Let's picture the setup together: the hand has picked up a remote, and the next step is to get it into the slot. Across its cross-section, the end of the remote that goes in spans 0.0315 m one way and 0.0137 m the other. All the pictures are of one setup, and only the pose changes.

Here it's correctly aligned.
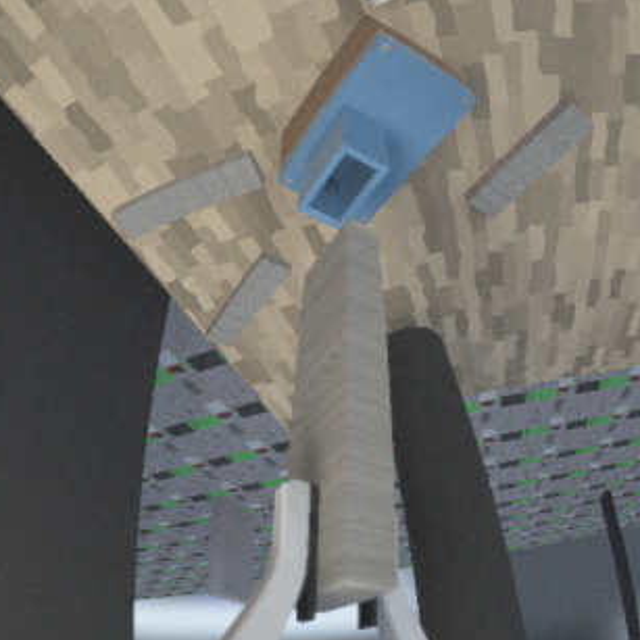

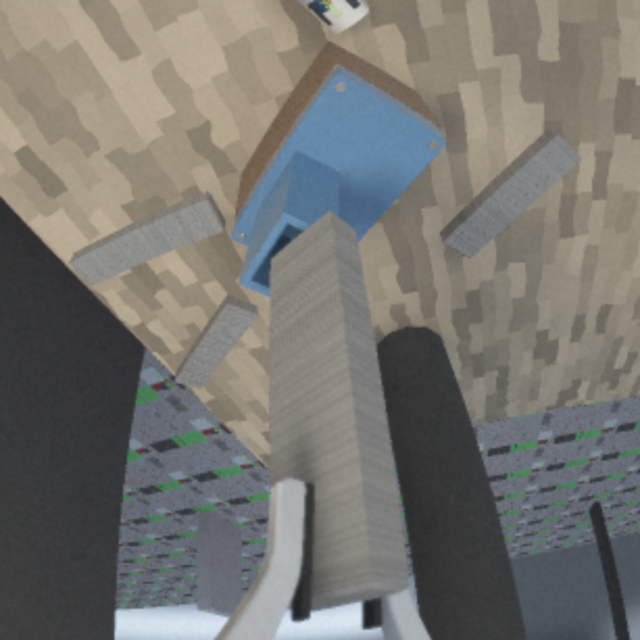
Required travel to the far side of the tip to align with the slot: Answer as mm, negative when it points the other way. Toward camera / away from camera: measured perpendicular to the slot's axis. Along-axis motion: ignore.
19.7

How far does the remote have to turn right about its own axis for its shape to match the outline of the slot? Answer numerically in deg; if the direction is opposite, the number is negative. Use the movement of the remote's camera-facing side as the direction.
-14.2

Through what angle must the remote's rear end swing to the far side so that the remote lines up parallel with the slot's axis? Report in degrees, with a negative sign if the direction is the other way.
-2.9

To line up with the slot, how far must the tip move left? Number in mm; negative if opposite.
9.5

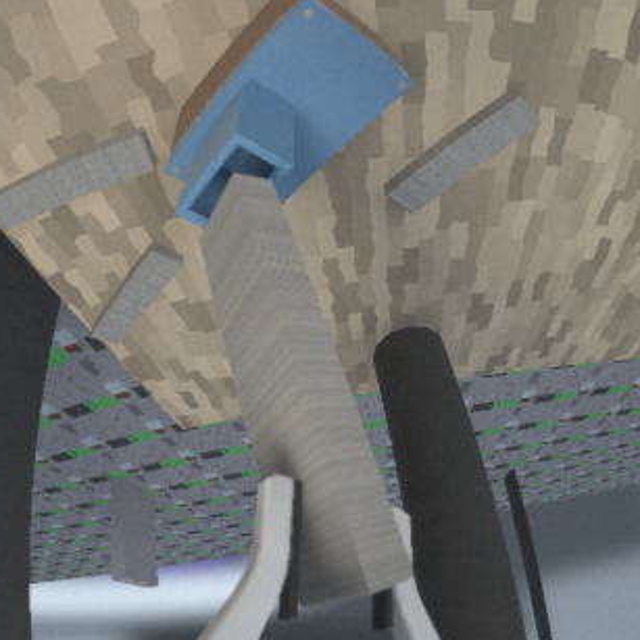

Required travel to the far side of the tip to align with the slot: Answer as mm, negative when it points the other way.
3.6

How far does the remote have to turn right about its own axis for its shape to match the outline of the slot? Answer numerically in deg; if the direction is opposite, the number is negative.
10.8

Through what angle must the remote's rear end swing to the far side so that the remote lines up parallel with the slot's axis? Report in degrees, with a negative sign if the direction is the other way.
-6.5

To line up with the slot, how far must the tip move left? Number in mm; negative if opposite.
2.0

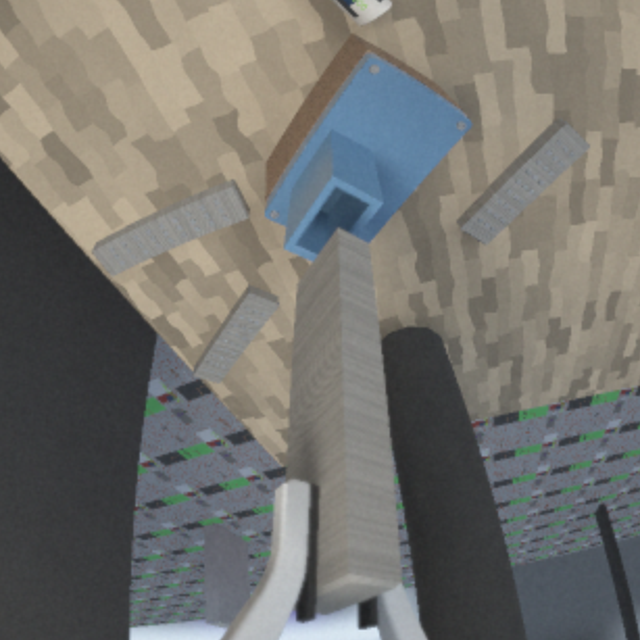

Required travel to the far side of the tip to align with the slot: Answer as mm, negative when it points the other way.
-0.2

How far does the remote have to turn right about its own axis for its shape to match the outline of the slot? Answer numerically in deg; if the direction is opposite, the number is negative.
0.0

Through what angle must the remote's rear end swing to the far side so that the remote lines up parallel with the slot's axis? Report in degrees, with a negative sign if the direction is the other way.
-0.4

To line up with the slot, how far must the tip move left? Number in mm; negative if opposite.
-0.1

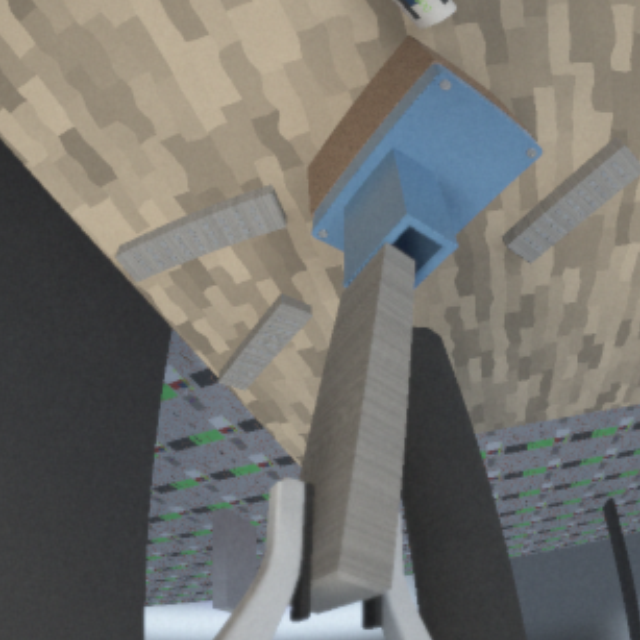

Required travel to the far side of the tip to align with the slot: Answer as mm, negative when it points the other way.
-2.4

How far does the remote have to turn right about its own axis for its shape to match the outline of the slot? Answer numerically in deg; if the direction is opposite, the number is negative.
0.0

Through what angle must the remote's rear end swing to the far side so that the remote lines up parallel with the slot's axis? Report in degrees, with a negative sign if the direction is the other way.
5.7

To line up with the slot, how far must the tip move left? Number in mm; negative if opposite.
-9.1

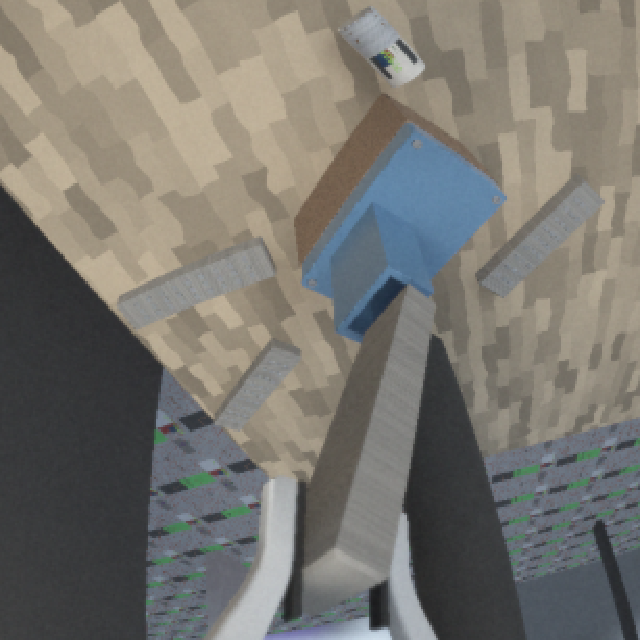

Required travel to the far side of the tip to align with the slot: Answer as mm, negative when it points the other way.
6.5

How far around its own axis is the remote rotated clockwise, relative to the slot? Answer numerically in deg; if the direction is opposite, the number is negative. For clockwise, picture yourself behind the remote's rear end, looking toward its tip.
0.0

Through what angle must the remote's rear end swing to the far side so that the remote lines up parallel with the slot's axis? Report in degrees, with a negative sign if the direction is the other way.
13.3

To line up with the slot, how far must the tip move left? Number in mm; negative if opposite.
6.5

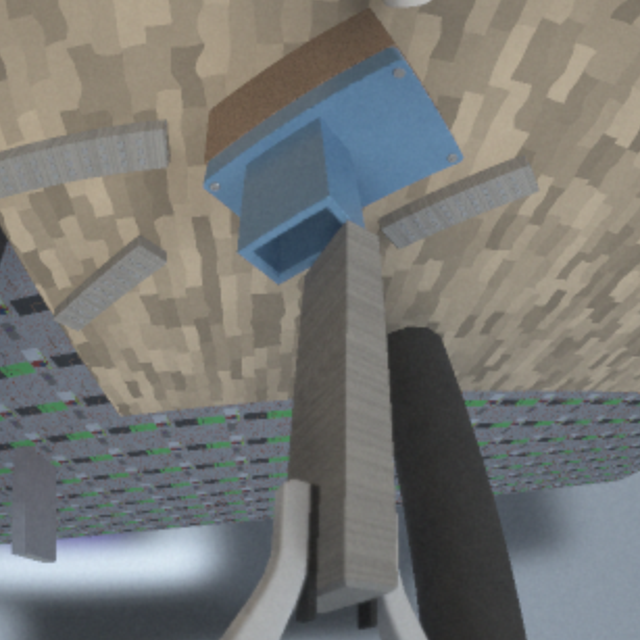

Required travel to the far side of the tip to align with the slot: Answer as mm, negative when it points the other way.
-5.2

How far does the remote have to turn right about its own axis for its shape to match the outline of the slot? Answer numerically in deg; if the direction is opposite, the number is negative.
24.6

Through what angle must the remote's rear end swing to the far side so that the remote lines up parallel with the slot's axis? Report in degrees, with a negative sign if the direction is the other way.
6.9

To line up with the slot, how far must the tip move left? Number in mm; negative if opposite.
14.4
